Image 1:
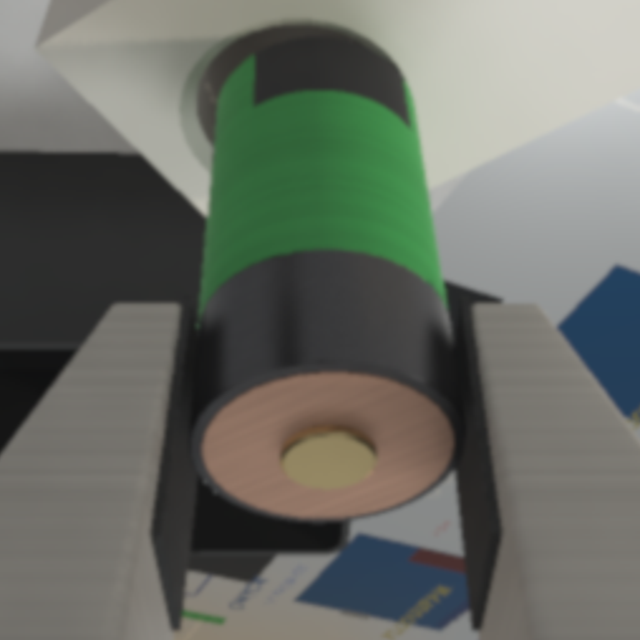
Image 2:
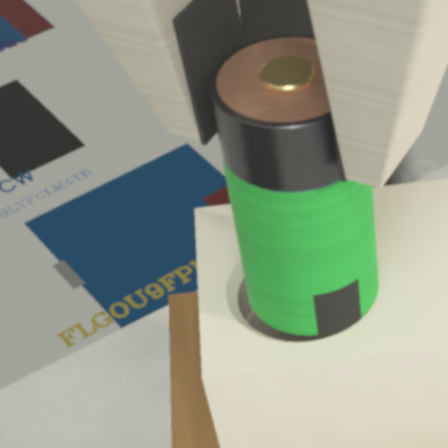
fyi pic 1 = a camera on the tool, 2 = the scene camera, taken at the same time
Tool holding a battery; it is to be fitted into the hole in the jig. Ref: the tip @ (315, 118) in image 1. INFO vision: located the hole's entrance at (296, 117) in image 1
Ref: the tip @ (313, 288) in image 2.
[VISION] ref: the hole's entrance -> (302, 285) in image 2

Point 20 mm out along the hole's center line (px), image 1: (297, 225)
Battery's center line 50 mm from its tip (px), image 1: (328, 451)
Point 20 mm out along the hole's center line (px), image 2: (291, 210)
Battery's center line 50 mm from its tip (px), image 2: (287, 77)
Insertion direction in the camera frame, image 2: [0.00, 0.65, 0.76]
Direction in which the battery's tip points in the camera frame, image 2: [0.00, 0.65, 0.76]
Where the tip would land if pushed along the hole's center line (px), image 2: (313, 289)
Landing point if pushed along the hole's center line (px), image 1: (315, 117)
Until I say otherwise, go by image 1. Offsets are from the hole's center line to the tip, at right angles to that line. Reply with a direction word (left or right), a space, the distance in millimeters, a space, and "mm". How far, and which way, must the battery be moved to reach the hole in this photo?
left 3 mm
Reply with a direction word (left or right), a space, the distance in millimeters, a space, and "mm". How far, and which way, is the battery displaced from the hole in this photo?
right 3 mm
